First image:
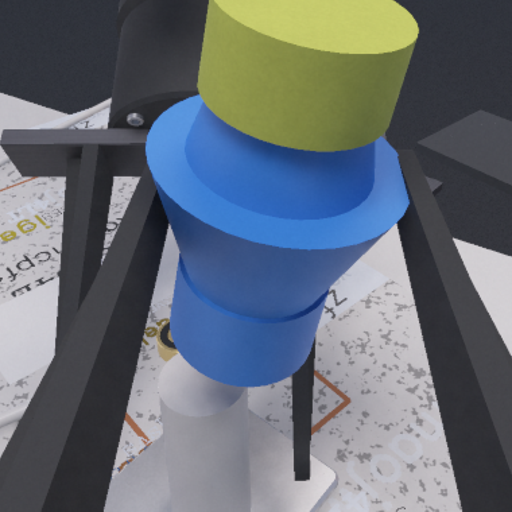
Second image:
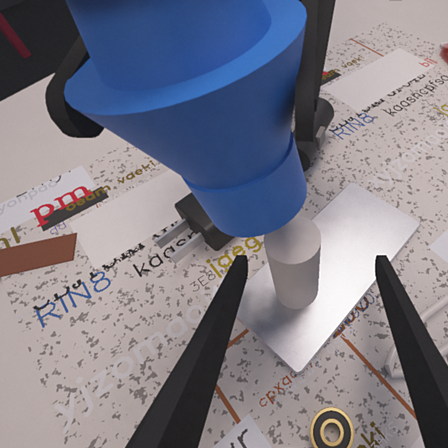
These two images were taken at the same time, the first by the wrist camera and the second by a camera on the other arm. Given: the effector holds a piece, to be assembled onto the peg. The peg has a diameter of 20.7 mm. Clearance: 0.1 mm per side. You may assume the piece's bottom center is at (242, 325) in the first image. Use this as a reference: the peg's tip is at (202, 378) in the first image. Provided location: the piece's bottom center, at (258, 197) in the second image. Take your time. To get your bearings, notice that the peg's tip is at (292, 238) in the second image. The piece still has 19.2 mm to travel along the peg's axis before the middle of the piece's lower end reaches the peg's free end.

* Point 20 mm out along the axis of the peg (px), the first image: (198, 313)
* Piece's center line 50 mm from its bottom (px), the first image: (286, 132)
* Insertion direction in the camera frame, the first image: [0.00, 0.90, 0.44]
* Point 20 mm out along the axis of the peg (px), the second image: (289, 203)
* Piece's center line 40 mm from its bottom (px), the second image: (197, 66)
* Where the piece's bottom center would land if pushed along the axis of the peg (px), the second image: (265, 231)
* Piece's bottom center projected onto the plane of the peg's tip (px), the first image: (244, 388)
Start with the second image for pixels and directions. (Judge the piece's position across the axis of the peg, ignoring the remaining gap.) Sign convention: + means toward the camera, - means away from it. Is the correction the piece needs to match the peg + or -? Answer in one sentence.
The correction is +.
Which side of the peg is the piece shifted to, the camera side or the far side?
The far side, 4.8 mm.
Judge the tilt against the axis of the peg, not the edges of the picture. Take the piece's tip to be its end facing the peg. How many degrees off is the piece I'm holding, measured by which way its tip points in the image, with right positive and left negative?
10°
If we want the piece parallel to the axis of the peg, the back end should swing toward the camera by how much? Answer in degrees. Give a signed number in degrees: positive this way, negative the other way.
6
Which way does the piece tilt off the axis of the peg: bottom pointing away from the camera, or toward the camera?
Toward
